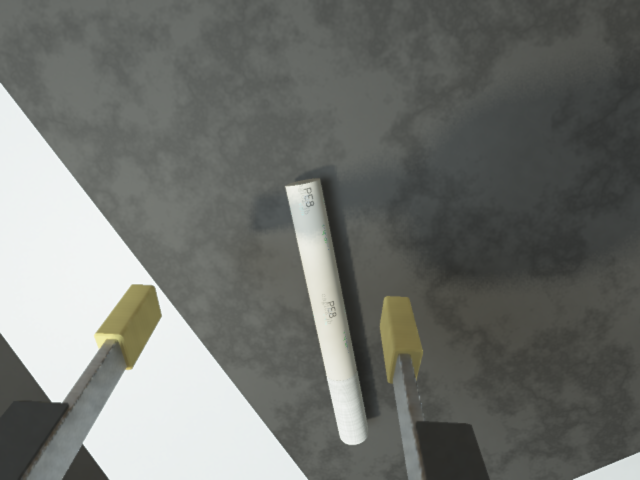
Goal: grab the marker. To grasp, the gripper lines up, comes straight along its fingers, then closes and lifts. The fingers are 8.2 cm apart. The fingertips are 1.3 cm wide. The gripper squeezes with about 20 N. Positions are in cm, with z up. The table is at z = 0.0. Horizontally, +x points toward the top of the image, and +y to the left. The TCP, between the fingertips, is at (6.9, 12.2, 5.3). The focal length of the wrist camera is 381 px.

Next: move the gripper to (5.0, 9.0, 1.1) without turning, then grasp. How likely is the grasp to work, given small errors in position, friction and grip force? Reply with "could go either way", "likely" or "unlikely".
could go either way

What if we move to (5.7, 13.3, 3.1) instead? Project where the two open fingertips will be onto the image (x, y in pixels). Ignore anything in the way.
(159, 305) and (348, 315)
